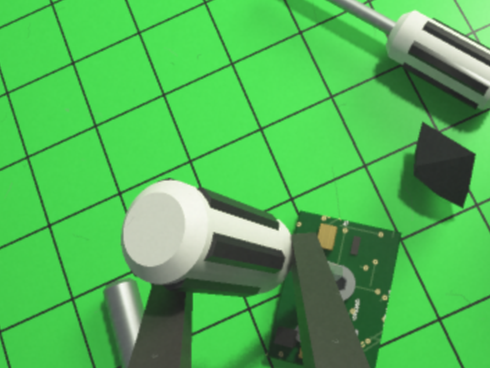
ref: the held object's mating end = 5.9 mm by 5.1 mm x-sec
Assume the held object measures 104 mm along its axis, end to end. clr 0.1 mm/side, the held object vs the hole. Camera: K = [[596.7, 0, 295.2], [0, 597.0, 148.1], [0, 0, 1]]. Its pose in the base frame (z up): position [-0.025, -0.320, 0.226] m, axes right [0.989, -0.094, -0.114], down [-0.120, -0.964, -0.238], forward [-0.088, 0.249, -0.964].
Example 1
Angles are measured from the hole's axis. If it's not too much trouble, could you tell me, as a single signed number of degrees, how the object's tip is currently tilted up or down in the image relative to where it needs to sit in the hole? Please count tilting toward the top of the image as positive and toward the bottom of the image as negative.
-2°
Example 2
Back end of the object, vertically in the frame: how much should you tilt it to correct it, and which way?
2°, down
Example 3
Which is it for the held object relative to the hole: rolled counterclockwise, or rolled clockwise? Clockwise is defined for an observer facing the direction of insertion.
counterclockwise
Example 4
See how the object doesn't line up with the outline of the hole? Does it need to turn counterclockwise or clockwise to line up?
clockwise
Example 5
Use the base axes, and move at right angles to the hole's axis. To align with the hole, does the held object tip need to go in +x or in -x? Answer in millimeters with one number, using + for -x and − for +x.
+0.2
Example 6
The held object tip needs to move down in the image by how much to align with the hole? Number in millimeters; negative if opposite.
+3.5
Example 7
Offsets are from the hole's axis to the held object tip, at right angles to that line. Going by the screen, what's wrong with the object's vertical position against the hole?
It's high
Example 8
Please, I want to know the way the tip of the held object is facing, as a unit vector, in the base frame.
[0.28, -0.07, -0.96]
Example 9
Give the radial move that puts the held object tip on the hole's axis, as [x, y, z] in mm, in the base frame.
[-0.2, -3.5, 0.0]
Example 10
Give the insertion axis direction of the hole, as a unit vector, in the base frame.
[0.00, 0.00, -1.00]
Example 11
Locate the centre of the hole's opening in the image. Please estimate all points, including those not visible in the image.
(337, 283)
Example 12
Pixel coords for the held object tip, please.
(336, 272)
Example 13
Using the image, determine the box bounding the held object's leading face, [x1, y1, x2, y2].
[328, 264, 343, 280]
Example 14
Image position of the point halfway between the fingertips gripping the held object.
(241, 248)
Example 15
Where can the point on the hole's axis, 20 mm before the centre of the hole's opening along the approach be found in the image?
(334, 281)
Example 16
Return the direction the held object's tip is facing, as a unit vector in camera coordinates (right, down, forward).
[0.39, 0.26, 0.88]
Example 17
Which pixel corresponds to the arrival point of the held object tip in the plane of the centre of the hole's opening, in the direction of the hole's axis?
(336, 272)
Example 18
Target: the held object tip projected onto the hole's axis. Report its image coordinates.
(336, 282)
